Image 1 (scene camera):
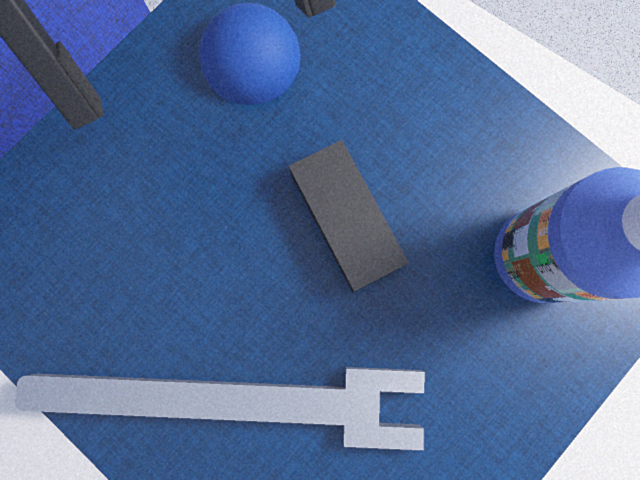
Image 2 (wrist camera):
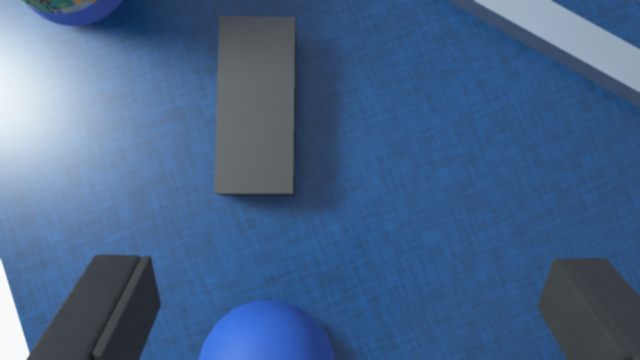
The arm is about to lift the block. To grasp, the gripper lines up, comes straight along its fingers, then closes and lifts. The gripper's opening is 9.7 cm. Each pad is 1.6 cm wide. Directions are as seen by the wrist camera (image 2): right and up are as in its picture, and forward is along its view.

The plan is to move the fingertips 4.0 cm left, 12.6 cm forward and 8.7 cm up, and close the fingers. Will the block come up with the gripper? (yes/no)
yes

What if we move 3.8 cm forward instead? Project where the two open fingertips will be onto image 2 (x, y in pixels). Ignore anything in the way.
(197, 255) and (488, 257)

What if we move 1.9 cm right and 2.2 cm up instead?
(234, 190) and (620, 194)

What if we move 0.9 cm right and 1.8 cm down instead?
(192, 350) and (579, 352)

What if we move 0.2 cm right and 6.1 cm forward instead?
(217, 245) and (470, 247)

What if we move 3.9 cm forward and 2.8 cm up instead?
(198, 170) and (487, 173)

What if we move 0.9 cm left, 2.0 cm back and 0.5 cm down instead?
(76, 325) and (544, 327)

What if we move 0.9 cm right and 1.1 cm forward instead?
(205, 271) and (558, 273)
